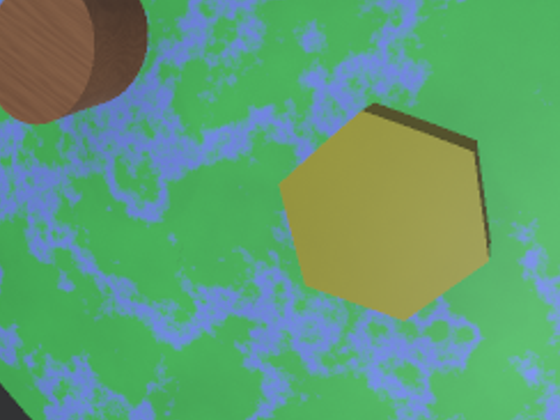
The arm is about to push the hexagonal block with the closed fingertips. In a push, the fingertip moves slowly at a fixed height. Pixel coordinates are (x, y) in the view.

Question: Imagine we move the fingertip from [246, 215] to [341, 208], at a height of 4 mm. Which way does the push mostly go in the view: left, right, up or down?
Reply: right

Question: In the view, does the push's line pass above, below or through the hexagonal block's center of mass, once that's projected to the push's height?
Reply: Through it

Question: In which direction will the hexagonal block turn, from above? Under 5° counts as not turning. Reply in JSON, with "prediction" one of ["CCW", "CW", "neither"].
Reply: {"prediction": "neither"}
